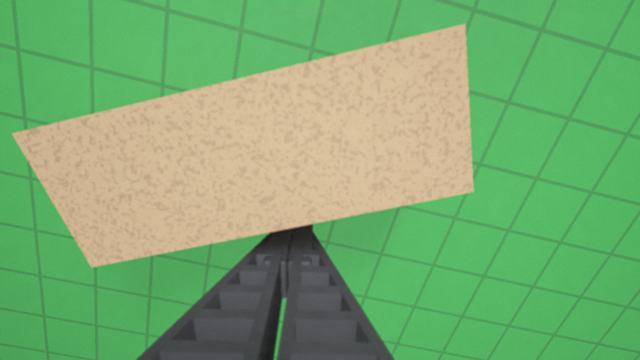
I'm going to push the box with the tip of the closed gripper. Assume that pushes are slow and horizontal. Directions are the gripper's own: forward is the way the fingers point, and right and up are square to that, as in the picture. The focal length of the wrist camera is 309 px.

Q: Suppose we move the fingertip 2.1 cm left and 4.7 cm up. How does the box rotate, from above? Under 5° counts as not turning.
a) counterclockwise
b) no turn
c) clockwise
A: c
